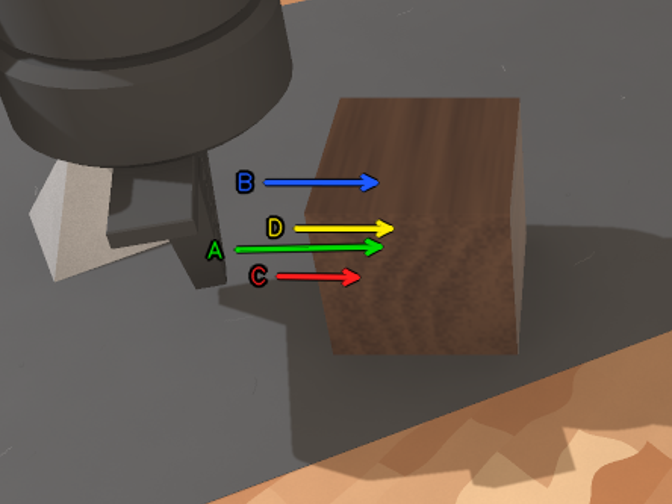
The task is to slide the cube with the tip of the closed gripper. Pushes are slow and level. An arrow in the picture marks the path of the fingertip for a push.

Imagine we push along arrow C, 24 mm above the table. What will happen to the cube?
It slides, and turns counterclockwise by about 15° (seen from above).

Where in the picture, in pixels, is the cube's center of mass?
(427, 224)
